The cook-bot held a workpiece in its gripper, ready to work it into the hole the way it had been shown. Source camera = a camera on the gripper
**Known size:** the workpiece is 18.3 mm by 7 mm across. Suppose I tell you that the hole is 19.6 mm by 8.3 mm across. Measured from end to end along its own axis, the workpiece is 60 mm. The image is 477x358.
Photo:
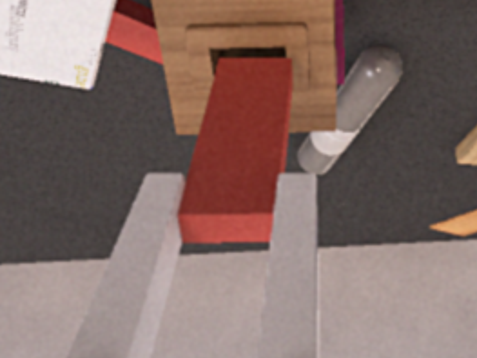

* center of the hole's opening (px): x=248, y=61
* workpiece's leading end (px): x=256, y=69
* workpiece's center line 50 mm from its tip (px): x=234, y=194
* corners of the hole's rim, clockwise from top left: x=208, y=48, x=285, y=46, x=287, y=75, x=212, y=76
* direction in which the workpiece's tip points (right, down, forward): [-0.01, -0.58, 0.81]
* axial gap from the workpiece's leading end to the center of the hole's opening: 4 mm
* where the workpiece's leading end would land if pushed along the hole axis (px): x=258, y=62
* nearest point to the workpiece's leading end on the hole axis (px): x=247, y=69
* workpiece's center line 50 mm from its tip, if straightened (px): x=234, y=194
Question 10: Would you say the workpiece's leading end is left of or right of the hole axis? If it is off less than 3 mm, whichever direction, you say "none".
none
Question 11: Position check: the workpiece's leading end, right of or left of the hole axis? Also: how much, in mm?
right, 2 mm
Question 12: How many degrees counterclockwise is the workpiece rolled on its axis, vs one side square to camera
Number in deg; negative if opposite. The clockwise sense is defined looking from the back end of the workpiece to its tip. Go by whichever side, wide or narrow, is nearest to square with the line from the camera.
13
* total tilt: 0°
